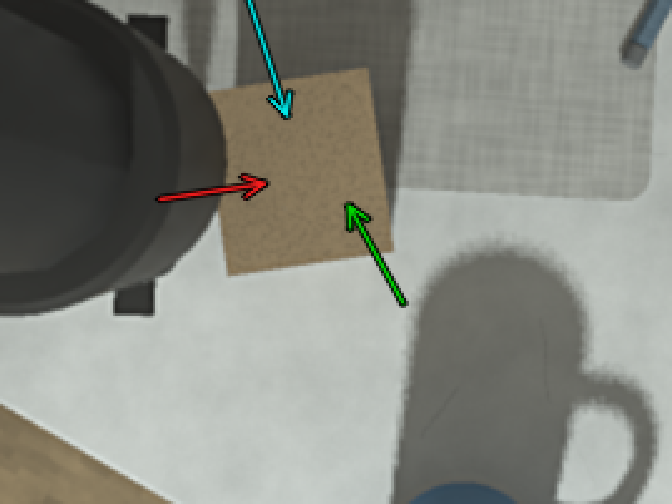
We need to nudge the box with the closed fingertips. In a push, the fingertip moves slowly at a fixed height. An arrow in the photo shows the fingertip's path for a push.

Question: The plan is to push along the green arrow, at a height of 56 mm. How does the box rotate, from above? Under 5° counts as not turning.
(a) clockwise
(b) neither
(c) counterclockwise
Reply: c
